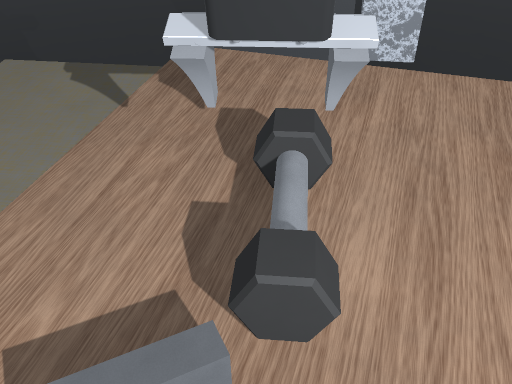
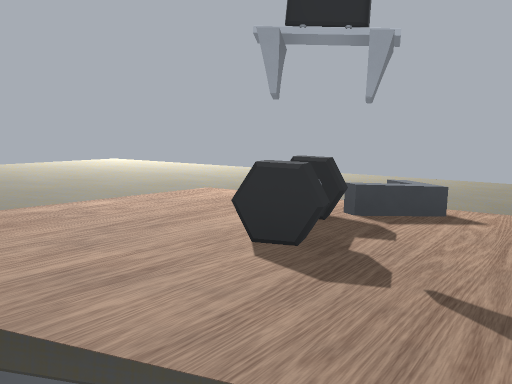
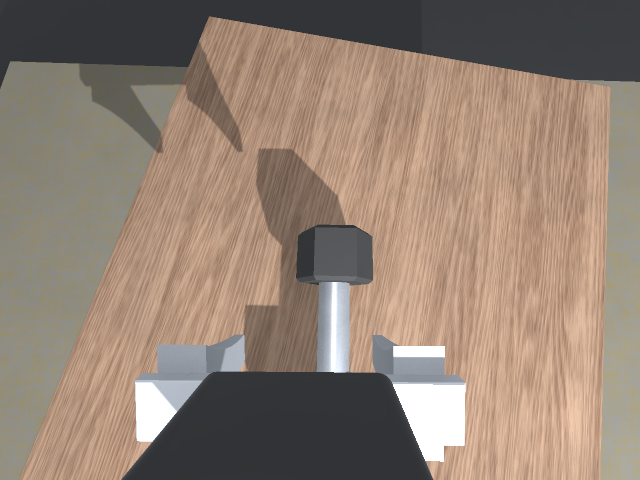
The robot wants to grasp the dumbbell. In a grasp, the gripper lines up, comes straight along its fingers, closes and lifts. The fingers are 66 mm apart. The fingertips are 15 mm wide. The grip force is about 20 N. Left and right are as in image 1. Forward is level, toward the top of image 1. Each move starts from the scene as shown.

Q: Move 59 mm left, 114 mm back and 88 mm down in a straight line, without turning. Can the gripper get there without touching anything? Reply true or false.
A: false

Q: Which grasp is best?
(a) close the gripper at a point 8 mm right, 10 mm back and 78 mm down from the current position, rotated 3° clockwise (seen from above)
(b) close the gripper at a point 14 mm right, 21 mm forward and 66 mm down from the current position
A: (a)

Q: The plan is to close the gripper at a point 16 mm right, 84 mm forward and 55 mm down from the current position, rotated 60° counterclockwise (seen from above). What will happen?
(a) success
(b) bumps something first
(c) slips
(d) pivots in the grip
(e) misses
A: b

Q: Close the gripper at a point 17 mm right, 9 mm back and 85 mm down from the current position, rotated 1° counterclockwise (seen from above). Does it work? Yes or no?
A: Yes

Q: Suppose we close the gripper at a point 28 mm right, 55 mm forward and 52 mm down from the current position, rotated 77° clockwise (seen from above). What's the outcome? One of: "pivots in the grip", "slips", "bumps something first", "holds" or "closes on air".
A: slips

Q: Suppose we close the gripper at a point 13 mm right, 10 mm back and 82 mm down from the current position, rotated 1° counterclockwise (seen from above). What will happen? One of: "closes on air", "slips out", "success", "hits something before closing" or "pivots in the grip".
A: success

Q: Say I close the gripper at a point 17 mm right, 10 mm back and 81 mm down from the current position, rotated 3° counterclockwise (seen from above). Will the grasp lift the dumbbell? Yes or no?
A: Yes

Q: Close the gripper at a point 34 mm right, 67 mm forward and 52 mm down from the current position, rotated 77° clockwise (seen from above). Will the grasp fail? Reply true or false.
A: true

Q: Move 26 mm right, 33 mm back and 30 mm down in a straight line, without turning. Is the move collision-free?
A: Yes.

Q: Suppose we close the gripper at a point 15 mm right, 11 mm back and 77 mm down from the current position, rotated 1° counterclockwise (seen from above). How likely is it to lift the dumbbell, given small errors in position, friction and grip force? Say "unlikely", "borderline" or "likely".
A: likely

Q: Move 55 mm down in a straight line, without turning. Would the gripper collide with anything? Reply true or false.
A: false

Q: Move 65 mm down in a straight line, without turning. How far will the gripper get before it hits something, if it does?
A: All the way
